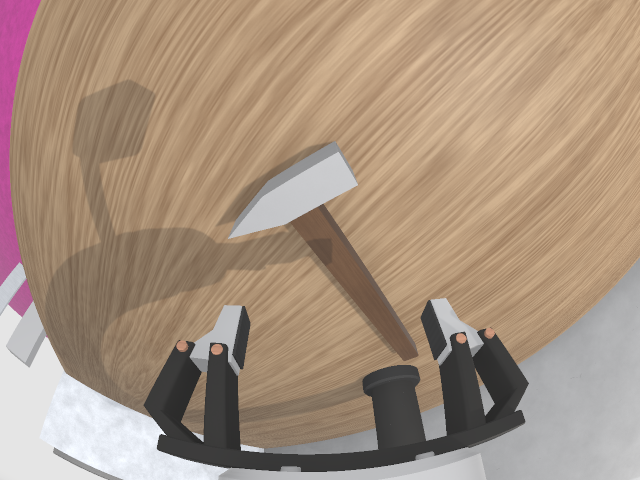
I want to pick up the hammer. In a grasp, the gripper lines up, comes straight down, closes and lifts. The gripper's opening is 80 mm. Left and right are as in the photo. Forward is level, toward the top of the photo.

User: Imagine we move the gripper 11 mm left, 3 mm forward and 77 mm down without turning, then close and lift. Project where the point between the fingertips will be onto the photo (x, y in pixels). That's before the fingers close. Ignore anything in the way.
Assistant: (312, 216)

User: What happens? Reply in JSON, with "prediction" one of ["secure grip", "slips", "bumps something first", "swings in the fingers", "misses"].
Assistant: {"prediction": "bumps something first"}
